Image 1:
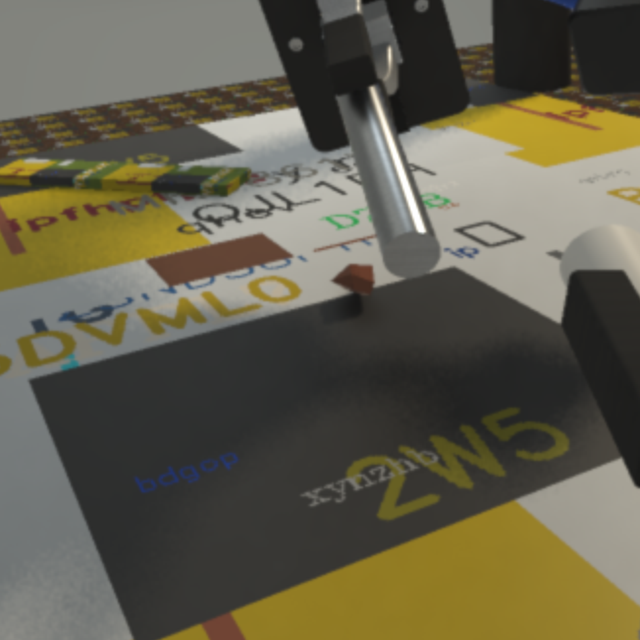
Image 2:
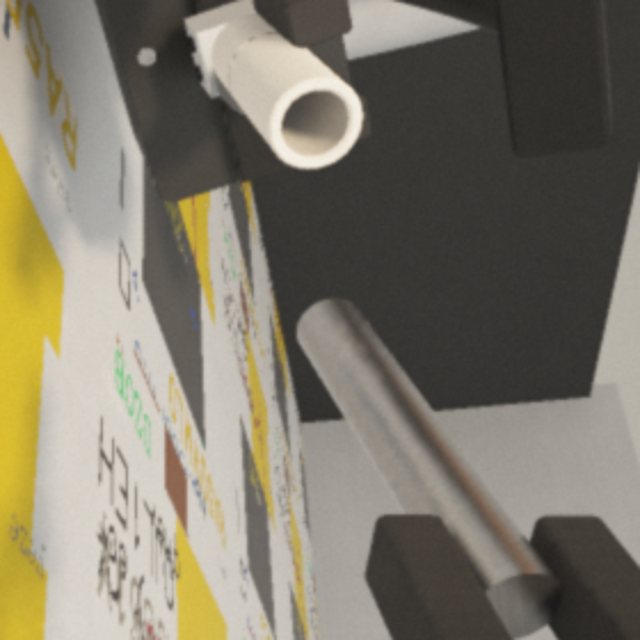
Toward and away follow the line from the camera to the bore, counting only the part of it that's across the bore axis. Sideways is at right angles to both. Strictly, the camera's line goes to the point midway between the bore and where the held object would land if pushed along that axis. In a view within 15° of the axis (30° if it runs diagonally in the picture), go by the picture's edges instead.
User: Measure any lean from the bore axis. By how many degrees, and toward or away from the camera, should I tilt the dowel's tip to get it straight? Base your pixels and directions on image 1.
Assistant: 3 degrees, toward the camera.

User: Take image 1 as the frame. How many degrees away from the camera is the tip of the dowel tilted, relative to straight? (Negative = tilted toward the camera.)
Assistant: 3°

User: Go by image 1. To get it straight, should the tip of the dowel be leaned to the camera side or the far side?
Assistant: Lean it 3° to the camera side.

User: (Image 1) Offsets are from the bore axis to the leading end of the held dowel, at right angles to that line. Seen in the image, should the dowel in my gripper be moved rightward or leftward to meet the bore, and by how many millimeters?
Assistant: Rightward, 29.8 mm

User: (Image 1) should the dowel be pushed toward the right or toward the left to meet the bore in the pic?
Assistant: toward the right

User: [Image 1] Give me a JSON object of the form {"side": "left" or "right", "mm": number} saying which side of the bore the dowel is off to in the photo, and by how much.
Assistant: {"side": "left", "mm": 29.8}

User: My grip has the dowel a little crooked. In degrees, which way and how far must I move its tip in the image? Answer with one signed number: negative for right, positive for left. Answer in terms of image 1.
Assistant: 2°
